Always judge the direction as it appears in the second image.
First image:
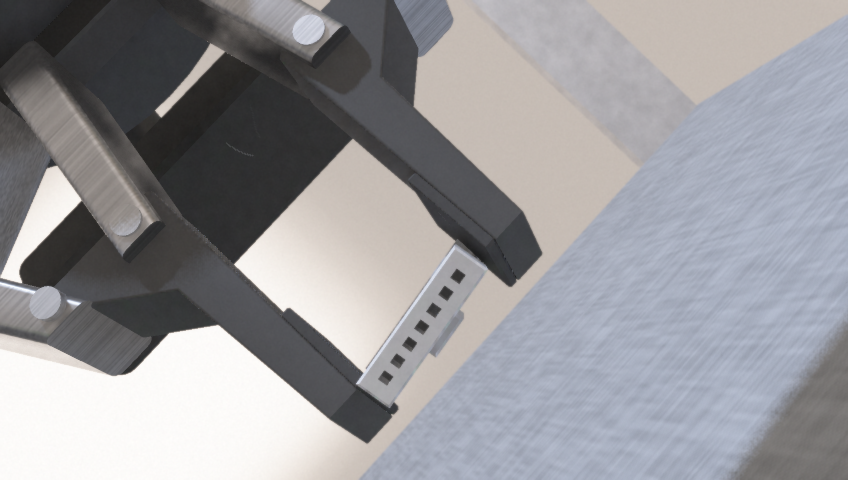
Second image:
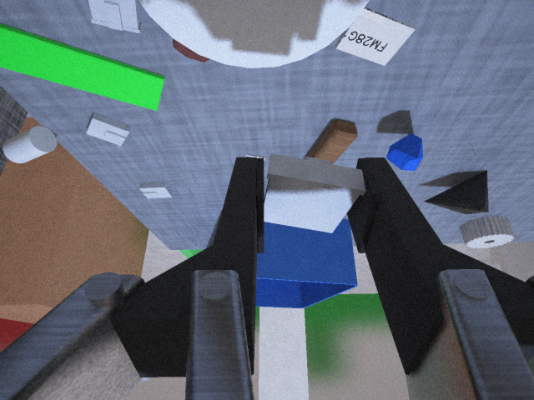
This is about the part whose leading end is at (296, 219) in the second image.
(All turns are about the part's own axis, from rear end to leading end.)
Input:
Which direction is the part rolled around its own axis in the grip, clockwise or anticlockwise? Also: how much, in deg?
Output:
clockwise, 8°
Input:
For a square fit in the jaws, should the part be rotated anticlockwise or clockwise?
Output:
anticlockwise
